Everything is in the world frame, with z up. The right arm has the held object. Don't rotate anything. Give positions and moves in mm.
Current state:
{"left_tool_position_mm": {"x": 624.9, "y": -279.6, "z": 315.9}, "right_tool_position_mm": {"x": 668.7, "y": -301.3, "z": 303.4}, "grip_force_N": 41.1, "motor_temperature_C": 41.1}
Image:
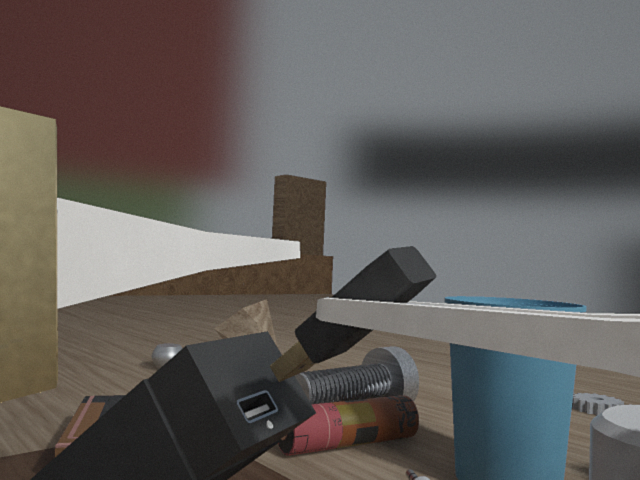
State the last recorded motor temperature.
41.1 C

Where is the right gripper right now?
{"x": 668.7, "y": -301.3, "z": 303.4}

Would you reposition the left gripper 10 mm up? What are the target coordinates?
{"x": 624.9, "y": -279.6, "z": 325.9}
